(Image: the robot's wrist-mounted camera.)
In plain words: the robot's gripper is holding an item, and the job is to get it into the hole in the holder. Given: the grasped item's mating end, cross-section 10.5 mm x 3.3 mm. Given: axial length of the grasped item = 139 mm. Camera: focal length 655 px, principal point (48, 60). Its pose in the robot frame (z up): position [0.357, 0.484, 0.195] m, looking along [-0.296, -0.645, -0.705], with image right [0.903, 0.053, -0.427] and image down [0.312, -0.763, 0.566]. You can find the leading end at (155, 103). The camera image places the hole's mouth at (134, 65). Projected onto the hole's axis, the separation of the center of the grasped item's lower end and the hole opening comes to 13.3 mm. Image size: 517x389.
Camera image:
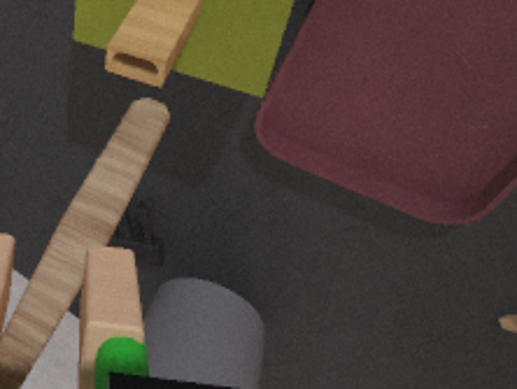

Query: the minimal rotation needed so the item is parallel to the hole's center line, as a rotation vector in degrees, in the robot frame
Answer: [8, 0, 0]
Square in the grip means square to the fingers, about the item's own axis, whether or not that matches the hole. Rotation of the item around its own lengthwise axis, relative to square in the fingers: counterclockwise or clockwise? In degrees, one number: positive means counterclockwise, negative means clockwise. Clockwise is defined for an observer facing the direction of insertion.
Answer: -6
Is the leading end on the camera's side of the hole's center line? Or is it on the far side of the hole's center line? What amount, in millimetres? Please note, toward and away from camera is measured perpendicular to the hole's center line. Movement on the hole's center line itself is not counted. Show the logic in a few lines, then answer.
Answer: Leading end at (155, 103), hole at (134, 65)
Gap along the axis ≈ 13.3 mm
Pushed straight in, it lands at (170, 74)
Its miss has a component of 8.9 px towards the camera
Scale that way ≈ 2.72 px/mm
Offset = 8.9 / 2.72 = 3.3 mm
=> 3.3 mm to the camera's side
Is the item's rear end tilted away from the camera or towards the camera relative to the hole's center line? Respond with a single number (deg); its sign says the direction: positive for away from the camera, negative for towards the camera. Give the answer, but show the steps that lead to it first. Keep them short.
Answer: Leading end at (155, 103)
50 mm back along its center line: (84, 230)
If it were straight, that would be at (79, 252)
The difference has a component of 19.3 px towards the camera
At about 2.76 px/mm, that's 19.3 / 2.76 = 7.0 mm
Its rear end leans asin(7.0 / 50) = 8° that way, so its leading end points away from the camera
=> -8
